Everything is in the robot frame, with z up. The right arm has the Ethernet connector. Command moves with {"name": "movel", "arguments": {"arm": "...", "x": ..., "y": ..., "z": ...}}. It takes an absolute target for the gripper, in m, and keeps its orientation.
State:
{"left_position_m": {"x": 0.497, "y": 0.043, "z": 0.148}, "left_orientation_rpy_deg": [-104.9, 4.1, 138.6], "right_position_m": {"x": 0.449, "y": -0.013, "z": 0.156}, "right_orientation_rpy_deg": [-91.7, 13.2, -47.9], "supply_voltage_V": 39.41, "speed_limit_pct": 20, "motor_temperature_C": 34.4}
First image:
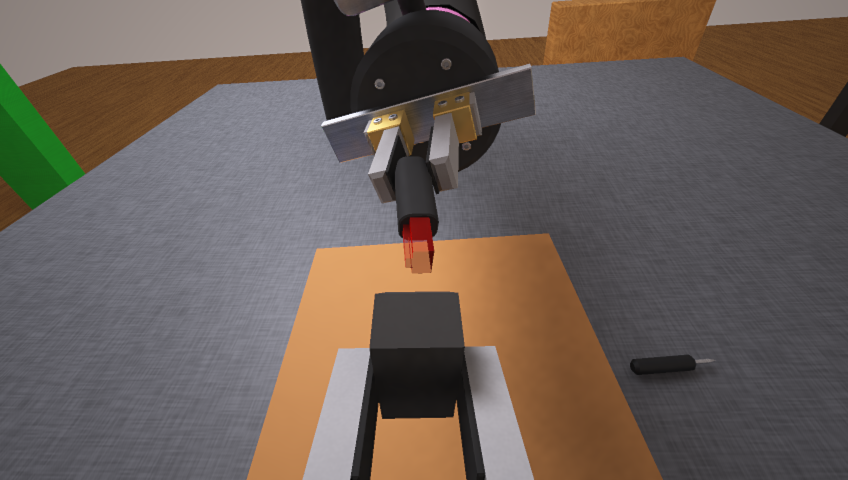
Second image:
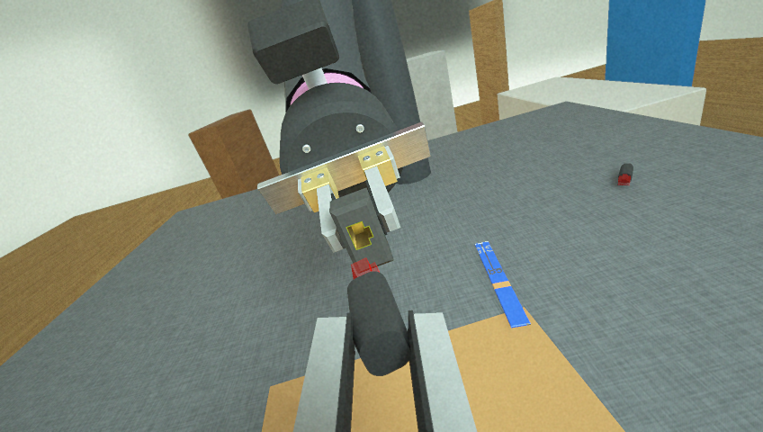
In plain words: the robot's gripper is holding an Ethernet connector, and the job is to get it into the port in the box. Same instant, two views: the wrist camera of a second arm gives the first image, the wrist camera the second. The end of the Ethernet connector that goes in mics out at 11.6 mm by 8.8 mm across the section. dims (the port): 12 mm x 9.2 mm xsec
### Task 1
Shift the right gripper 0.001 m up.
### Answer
{"name": "movel", "arguments": {"arm": "right", "x": 0.449, "y": -0.013, "z": 0.157}}
